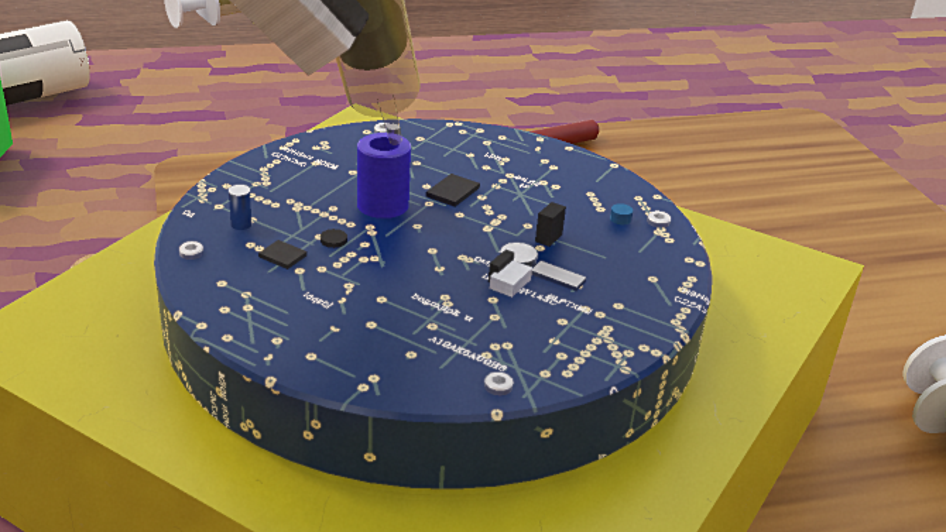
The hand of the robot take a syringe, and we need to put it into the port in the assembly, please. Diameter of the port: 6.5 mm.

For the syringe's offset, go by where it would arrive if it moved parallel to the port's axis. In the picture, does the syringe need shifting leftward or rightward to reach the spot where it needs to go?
It needs shifting leftward.
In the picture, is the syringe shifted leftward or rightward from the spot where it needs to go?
It's shifted rightward.
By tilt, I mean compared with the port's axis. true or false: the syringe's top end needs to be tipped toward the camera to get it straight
false
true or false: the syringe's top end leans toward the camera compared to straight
true
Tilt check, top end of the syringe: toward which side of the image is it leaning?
Left
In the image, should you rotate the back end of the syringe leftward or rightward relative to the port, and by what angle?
Rightward, 10°
